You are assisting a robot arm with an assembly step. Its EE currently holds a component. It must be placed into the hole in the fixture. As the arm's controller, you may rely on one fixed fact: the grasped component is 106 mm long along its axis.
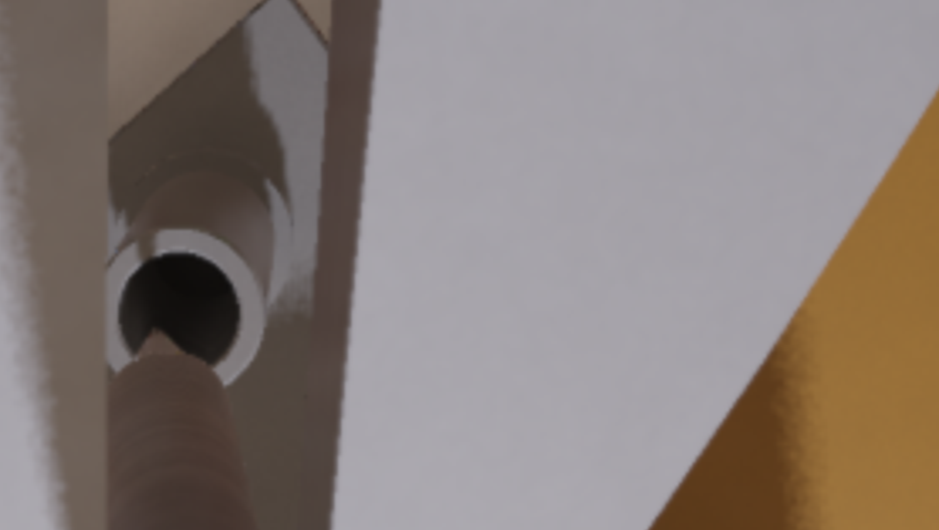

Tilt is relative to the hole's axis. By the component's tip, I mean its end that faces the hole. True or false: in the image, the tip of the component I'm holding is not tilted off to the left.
False
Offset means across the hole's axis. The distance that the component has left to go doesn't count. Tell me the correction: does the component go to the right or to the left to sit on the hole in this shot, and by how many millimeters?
To the right, 1.8 millimeters
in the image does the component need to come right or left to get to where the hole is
right
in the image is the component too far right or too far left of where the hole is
too far left
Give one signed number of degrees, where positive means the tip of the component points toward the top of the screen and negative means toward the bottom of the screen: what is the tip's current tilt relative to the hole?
3.3
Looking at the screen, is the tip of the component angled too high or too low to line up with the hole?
Too high
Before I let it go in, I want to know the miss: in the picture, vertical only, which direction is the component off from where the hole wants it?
Down
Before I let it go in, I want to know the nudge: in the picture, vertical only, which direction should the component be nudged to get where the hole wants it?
Up
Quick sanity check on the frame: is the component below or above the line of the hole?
Below
